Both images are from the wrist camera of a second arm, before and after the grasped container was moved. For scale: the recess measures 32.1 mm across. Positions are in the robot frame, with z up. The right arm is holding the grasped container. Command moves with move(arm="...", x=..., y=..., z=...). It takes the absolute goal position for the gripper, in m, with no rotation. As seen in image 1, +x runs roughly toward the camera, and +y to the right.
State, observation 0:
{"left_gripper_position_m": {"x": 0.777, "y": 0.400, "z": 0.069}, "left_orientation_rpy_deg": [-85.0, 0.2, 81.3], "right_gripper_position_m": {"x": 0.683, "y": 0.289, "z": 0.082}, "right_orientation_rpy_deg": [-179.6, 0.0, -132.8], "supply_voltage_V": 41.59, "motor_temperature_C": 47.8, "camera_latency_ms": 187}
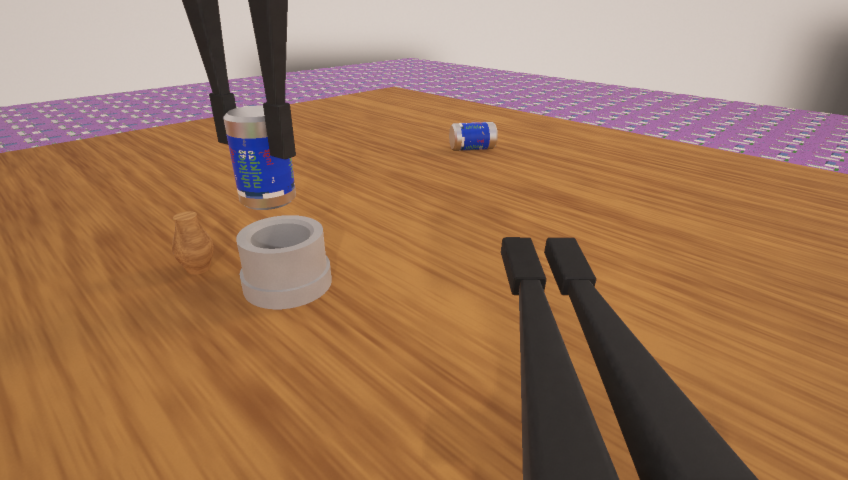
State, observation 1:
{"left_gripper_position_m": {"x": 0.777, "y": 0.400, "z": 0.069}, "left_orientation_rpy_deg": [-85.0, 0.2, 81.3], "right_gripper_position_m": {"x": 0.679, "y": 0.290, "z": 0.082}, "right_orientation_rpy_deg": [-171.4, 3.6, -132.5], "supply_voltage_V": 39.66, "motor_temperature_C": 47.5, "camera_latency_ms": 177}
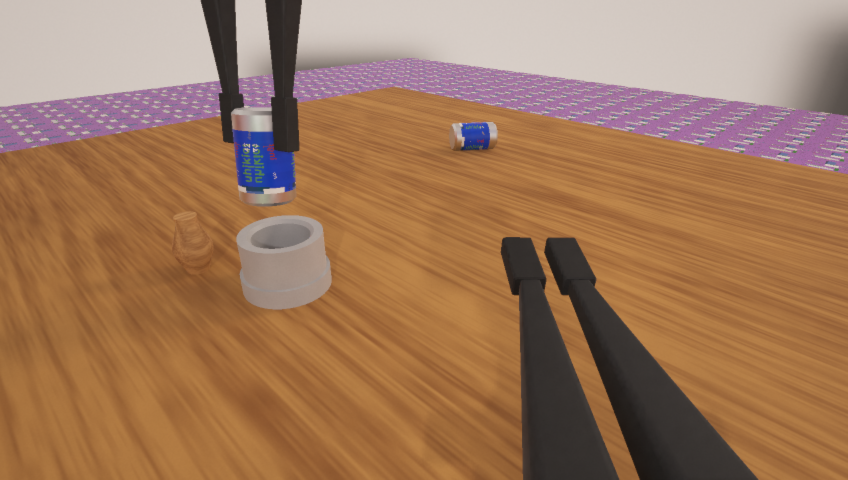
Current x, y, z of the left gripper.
{"x": 0.777, "y": 0.400, "z": 0.069}
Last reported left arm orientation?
[-85.0, 0.2, 81.3]
